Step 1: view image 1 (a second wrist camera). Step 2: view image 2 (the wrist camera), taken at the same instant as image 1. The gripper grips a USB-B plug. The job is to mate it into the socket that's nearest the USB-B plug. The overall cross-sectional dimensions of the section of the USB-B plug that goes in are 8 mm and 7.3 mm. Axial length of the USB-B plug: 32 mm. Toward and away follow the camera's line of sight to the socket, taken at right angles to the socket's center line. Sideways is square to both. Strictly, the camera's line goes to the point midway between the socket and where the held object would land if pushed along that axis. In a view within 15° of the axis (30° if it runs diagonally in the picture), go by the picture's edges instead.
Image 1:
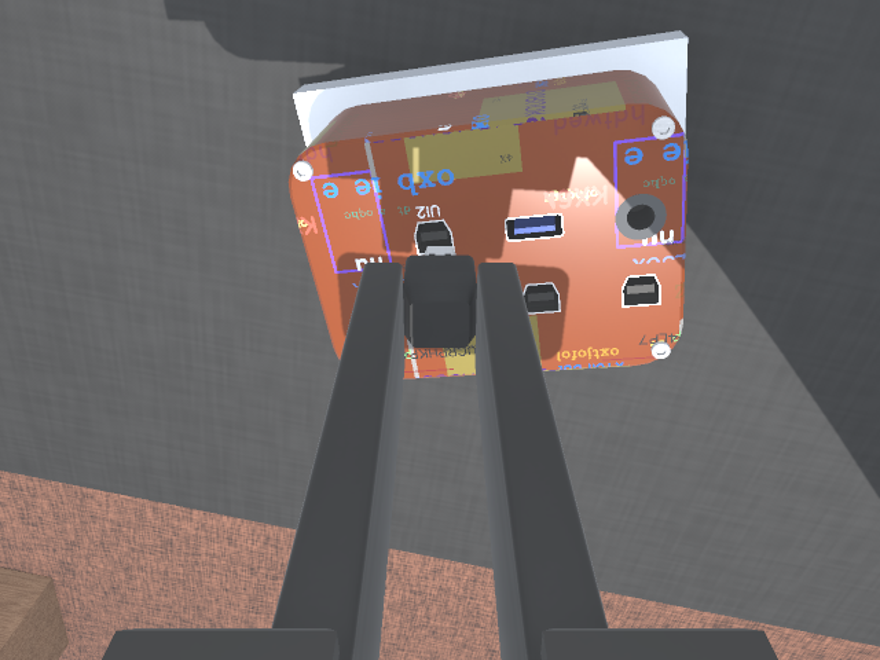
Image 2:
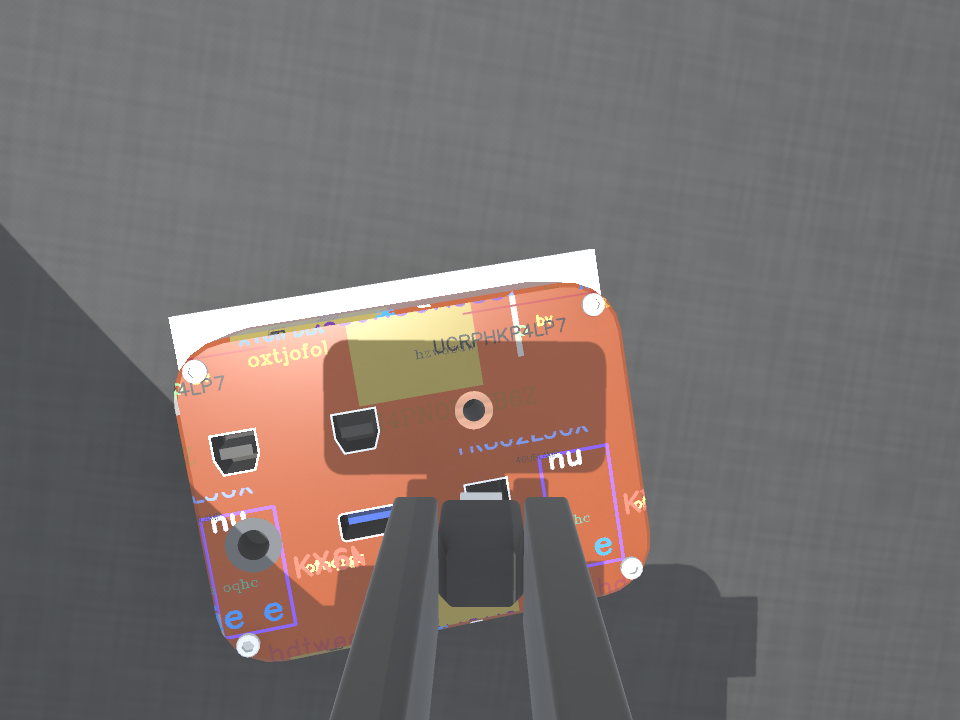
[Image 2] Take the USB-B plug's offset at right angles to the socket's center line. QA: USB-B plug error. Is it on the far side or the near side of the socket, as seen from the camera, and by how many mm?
Near side, 2.0 mm

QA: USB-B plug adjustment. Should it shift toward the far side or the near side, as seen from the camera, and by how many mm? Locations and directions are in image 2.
Far side, 2.0 mm

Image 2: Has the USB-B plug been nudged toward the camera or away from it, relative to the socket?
Toward it

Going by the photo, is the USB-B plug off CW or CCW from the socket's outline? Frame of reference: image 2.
It's off 9° CW.

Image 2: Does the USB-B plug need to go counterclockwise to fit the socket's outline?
Yes

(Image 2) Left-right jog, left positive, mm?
-2.2 mm

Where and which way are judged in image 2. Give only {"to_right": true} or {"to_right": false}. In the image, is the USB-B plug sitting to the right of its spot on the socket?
{"to_right": false}

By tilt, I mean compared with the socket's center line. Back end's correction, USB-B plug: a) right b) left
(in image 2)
a

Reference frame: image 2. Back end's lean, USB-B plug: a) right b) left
b
